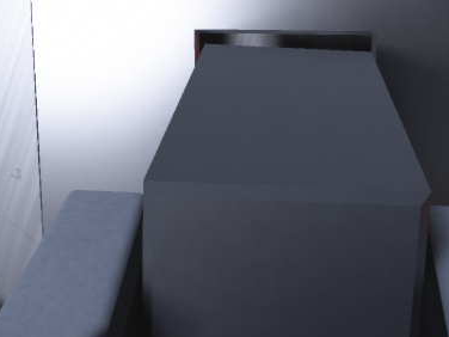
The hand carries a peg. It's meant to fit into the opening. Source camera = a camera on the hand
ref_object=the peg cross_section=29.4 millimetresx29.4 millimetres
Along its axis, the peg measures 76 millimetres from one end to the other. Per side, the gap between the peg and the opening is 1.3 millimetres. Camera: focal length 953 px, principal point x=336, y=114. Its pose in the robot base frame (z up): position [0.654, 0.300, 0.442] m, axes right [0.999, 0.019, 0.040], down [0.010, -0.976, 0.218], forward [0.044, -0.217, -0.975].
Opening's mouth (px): x=285, y=119
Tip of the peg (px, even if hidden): x=284, y=126
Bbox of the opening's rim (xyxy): [198, 33, 372, 201]
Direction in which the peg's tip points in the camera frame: [-0.05, -0.26, 0.96]
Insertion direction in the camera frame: [-0.04, -0.22, 0.98]

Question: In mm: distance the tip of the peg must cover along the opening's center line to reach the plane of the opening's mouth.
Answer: Can't tell exactly from nearly end-on: probably 0 to 13 mm. A side view would settle it.
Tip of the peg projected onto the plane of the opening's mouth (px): x=285, y=119

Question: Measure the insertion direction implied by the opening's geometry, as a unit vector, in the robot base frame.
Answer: [0.00, 0.00, -1.00]

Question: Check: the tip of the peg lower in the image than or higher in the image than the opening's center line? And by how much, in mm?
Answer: 0.0 mm

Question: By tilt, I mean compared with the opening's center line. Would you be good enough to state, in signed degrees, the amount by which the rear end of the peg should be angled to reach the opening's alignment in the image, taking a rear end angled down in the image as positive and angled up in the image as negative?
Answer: -2°

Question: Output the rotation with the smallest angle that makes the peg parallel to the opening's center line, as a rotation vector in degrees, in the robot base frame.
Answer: [-2, -1, 0]

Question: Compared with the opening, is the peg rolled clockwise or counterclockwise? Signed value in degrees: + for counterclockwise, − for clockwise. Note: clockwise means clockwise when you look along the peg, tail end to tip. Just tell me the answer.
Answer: -2

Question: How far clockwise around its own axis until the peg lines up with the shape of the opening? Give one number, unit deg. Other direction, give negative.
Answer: -2
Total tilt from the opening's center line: 2°
